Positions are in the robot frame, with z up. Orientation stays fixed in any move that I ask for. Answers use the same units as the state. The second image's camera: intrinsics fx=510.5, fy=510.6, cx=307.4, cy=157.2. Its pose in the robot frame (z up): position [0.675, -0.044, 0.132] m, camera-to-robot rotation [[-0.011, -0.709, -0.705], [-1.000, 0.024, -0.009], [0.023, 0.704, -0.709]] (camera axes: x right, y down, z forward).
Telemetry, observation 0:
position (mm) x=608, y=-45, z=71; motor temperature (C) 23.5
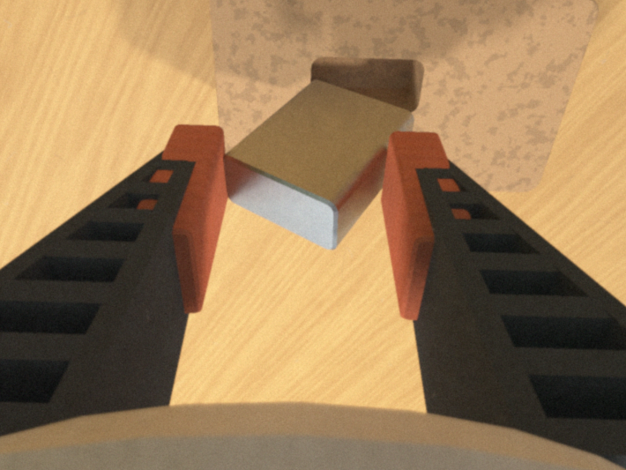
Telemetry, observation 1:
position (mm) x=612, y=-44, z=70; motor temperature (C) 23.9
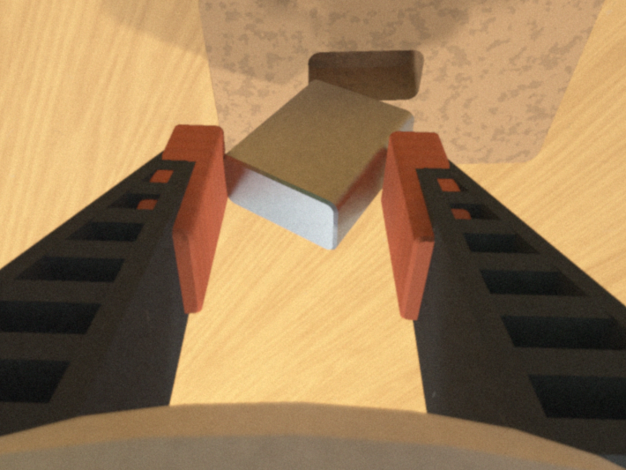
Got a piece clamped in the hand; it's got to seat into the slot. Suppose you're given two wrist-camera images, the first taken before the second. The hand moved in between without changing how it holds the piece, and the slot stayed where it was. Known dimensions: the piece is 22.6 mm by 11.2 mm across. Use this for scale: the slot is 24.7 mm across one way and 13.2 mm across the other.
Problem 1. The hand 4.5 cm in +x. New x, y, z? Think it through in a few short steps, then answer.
Now at x=612, y=-44, z=70
Move by x=45, y=0, z=0
x: 612 + 45 = 657
y: -44 + 0 = -44
z: 70 + 0 = 70
Final answer: x=657, y=-44, z=70
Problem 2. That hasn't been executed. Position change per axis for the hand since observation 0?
x=4, y=1, z=-1
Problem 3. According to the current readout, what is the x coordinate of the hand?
612 mm
